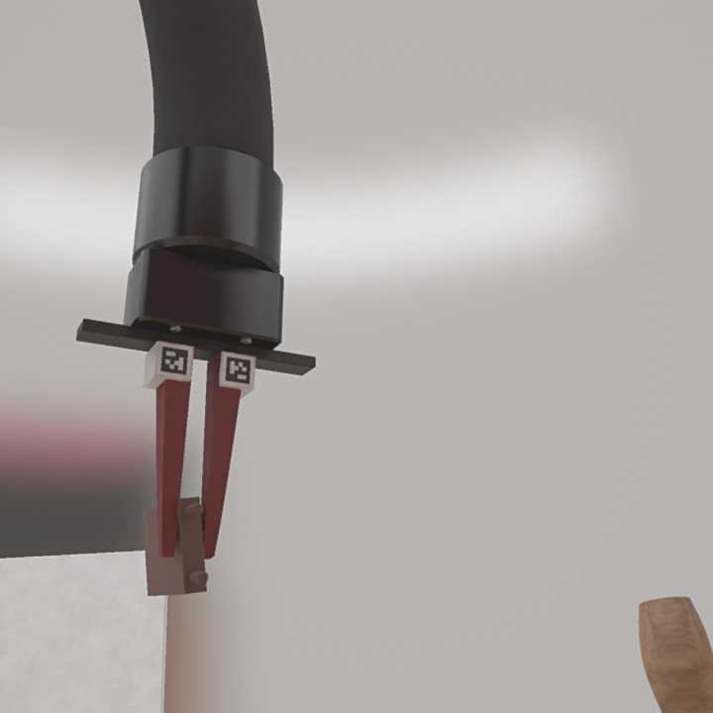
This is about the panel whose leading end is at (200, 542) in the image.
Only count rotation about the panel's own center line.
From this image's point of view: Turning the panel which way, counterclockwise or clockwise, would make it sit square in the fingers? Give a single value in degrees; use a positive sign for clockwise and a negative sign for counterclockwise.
9
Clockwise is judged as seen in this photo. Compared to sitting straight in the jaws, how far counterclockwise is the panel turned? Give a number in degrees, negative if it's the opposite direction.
9
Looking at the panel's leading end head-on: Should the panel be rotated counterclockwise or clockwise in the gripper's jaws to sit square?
clockwise
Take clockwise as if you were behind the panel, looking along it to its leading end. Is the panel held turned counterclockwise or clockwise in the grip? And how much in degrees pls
clockwise, 9°
